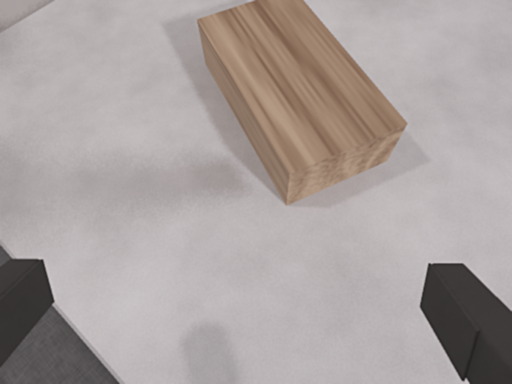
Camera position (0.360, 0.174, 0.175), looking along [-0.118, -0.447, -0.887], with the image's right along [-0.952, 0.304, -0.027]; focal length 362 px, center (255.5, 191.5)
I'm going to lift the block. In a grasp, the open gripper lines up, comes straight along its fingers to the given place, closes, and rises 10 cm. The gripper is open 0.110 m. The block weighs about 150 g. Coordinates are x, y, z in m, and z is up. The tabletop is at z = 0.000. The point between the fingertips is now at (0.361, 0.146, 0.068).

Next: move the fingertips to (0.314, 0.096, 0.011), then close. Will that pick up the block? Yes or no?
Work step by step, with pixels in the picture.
Open fingertips: (196, 185) and (412, 186)
Their height above the table: 0.011 m
Way in: clear.
The fingers overlap it by 0.014 m from their tips.
They meet a corner or a slope.
That's too steep for friction to hold.
Answer: No
